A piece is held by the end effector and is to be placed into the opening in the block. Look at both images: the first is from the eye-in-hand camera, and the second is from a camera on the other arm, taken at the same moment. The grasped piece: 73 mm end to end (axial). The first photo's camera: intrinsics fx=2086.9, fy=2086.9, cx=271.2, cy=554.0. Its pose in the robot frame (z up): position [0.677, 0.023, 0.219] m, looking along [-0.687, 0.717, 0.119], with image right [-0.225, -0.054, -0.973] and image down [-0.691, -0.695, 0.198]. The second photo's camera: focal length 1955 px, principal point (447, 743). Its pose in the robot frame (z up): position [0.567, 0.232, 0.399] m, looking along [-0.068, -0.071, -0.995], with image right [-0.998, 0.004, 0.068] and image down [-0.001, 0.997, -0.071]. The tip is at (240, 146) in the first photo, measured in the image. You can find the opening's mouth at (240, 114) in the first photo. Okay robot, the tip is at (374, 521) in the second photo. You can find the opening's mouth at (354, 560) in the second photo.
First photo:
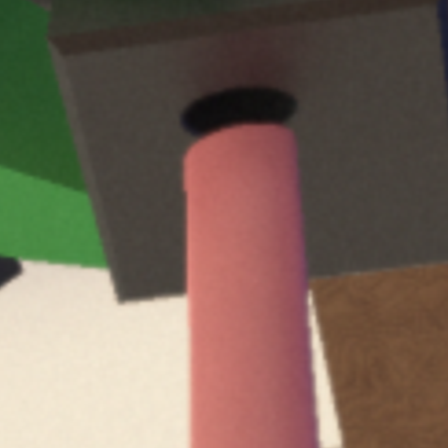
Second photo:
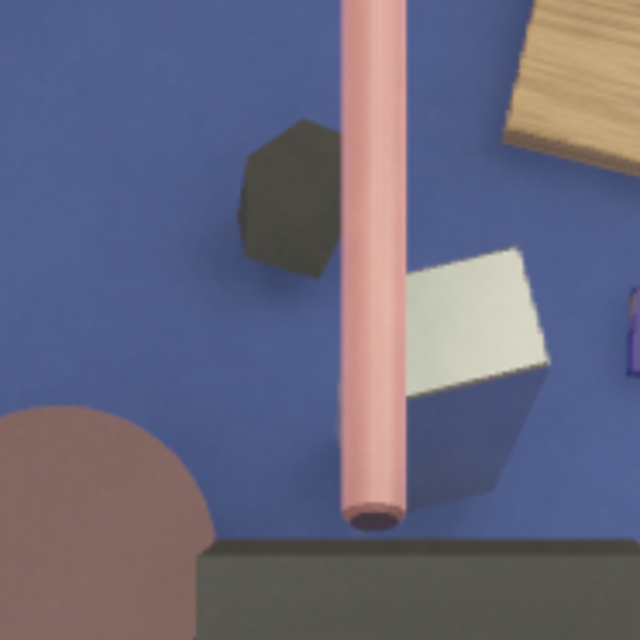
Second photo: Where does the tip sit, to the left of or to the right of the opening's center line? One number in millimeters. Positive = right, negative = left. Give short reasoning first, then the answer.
Tip at (374, 521), opening at (354, 560)
Gap along the axis ≈ 3.2 mm
Pushed straight in, it lands at (374, 560)
Its miss has a component of 19.9 px right
Scale that way ≈ 12.12 px/mm
Offset = 19.9 / 12.12 = 1.6 mm
Answer: 1.6
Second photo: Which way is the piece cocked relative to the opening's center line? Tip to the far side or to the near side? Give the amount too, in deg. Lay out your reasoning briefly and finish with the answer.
Tip at (374, 521)
30 mm back along its center line: (374, 165)
If it were straight, that would be at (374, 159)
The difference has a component of 4.8 px to the far side
At about 3.7 px/mm, that's 4.8 / 3.7 = 1.3 mm
Its tail end leans asin(1.3 / 30) = 2° that way, so its tip points to the near side
Answer: 2 deg to the near side
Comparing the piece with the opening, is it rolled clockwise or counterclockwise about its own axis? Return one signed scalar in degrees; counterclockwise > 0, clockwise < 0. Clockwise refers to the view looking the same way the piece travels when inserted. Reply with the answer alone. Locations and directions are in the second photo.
4
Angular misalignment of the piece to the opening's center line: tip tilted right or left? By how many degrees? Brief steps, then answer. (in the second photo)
Tip at (374, 521)
30 mm back along its center line: (374, 165)
If it were straight, that would be at (374, 159)
The difference has a component of 0.1 px right
At about 12.04 px/mm, that's 0.1 / 12.04 = 0.0 mm
Its tail end leans asin(0.0 / 30) = 0° that way
Answer: 0 deg
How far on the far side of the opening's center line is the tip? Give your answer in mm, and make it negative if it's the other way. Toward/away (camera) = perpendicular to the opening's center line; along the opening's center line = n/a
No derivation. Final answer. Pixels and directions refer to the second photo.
-0.2
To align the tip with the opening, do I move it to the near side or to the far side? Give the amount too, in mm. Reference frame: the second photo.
0.2 mm to the far side
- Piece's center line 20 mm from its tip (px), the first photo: (246, 265)
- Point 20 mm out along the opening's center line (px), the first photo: (236, 232)
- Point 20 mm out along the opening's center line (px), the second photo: (354, 319)
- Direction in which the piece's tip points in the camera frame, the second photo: [0.00, 1.00, -0.05]
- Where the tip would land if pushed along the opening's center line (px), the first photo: (241, 128)
